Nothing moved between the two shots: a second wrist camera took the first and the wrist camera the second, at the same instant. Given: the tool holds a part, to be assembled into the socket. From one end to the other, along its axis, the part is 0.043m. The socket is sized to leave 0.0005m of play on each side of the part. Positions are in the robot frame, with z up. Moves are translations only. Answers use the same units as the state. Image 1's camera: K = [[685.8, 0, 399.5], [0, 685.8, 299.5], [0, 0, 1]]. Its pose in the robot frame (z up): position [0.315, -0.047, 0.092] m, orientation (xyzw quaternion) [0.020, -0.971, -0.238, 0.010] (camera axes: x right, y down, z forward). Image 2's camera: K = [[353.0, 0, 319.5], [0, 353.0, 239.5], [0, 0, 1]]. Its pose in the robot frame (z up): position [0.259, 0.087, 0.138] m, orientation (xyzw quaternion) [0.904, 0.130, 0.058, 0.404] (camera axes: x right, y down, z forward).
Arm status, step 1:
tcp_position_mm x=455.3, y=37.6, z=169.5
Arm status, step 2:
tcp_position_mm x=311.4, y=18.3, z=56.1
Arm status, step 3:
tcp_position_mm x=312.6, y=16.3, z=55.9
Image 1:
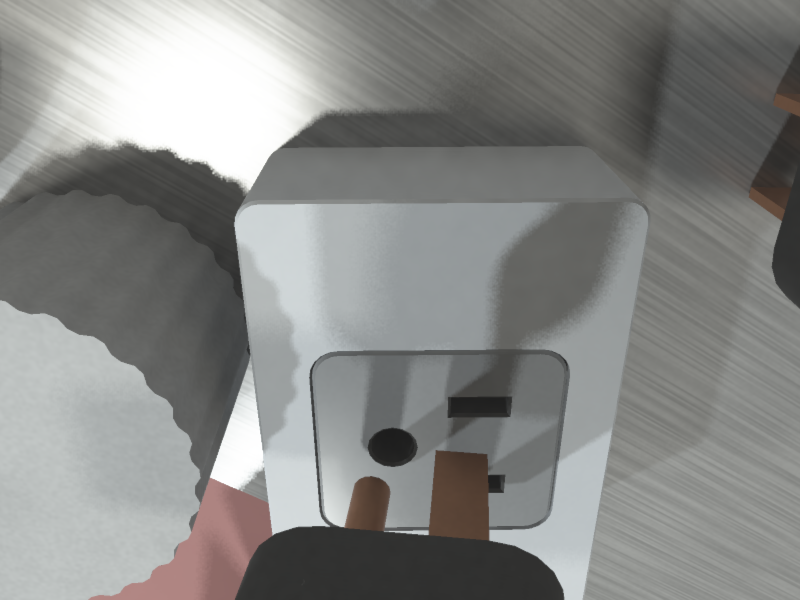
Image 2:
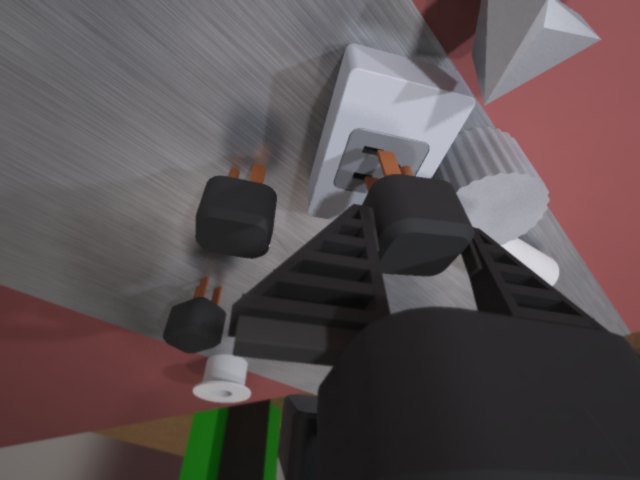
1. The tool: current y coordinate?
16.3
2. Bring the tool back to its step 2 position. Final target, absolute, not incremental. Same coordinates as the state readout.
x=311.4, y=18.3, z=56.1
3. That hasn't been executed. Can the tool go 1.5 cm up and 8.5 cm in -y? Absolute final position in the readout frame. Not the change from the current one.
x=312.6, y=-68.7, z=70.9
